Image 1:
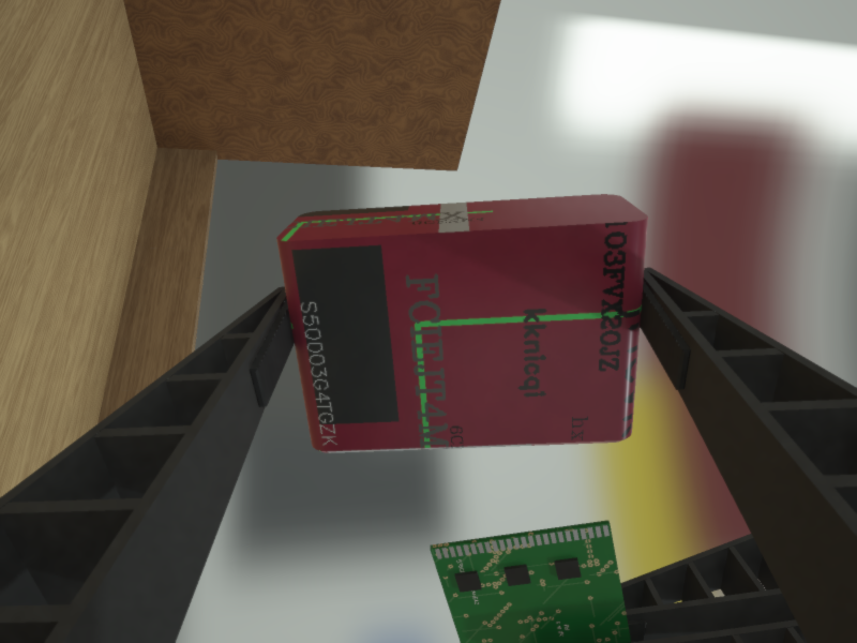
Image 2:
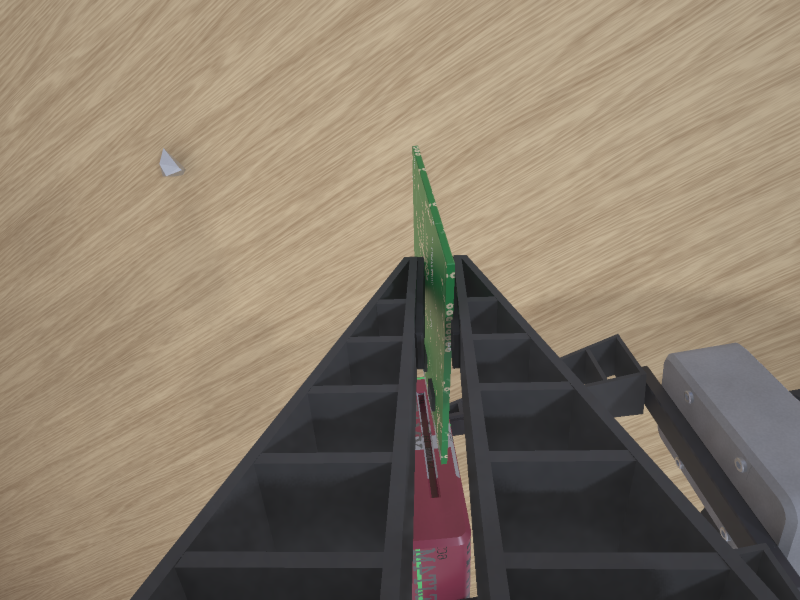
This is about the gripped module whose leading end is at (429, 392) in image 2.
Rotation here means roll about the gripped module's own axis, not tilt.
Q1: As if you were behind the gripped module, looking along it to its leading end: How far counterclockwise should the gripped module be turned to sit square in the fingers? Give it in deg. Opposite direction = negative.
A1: -8.4

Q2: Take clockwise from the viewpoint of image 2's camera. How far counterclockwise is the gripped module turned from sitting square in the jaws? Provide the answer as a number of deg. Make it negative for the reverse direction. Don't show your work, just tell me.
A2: 8.4

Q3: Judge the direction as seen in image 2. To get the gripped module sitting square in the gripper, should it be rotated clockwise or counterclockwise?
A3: Clockwise
